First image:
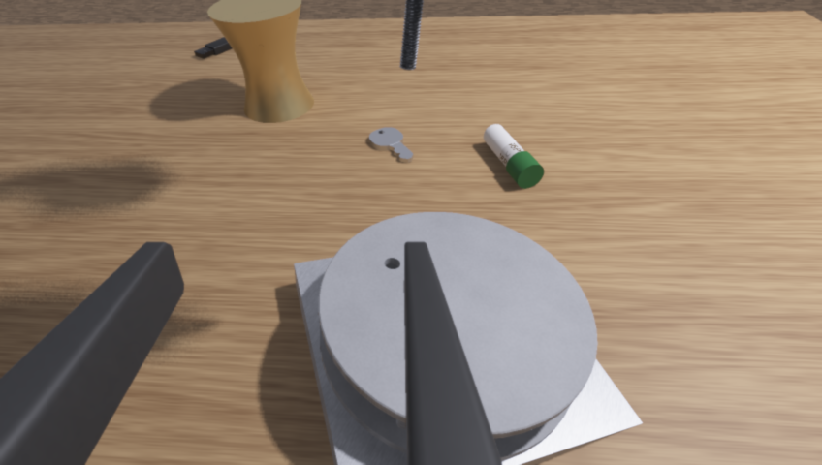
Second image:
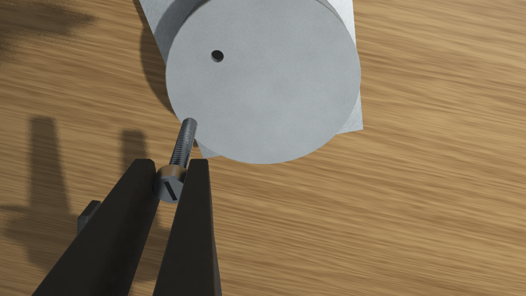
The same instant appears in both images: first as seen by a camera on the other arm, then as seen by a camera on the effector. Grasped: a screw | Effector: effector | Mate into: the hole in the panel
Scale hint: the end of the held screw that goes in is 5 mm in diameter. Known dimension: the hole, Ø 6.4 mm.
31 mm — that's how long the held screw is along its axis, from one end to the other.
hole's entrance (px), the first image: (392, 263)
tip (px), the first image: (407, 67)
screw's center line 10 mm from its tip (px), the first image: (411, 32)
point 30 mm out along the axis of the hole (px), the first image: (399, 202)
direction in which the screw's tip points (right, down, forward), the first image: [-0.09, 0.75, 0.65]
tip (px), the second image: (190, 123)
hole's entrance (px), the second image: (217, 56)
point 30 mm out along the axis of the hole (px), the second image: (210, 84)
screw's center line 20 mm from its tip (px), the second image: (178, 162)
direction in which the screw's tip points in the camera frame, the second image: [0.00, -0.59, 0.81]
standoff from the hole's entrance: 74.3 mm
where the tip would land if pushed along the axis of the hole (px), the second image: (214, 39)
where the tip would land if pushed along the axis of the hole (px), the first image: (388, 248)
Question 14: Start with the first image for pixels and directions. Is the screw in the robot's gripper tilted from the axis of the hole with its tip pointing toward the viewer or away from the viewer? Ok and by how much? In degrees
0 degrees
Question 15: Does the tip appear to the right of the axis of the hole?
no
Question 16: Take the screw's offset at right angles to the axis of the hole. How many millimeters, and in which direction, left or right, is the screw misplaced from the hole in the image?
2.0 mm, left
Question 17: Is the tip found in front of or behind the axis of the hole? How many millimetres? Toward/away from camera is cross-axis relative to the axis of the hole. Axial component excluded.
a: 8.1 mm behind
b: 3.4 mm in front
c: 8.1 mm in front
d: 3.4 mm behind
a
